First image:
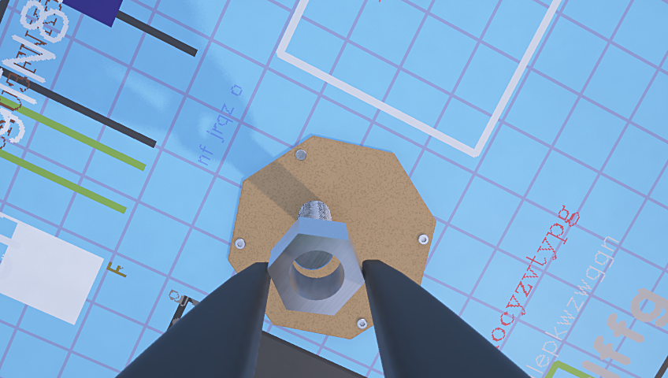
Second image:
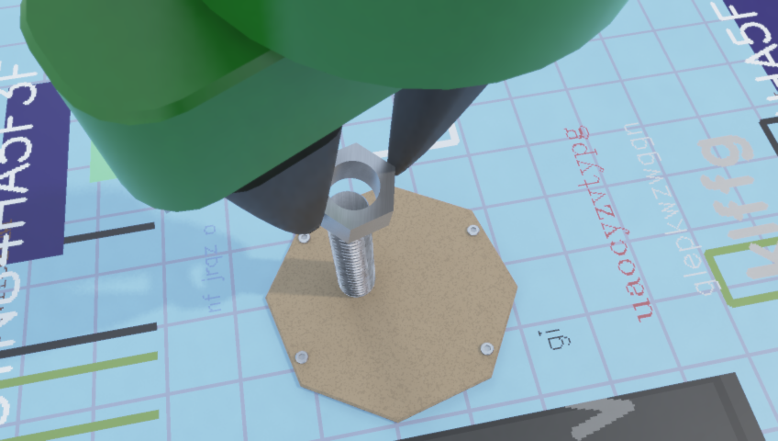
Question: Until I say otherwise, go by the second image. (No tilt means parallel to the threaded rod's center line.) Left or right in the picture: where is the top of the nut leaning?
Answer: Right

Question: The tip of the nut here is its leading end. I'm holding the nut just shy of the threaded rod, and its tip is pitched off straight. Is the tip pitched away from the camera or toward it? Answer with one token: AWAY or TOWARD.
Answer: AWAY

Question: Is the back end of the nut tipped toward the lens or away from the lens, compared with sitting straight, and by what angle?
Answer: Toward the lens, 9°

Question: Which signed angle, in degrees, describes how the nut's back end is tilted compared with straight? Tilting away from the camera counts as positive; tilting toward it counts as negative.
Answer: -9°

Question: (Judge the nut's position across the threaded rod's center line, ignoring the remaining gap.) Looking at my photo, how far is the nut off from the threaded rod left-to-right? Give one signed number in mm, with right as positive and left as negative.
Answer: +1.7 mm

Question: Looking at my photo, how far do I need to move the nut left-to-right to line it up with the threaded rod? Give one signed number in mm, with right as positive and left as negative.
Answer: -1.7 mm

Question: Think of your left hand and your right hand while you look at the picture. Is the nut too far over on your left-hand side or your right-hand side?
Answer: It's too far over on the right-hand side.
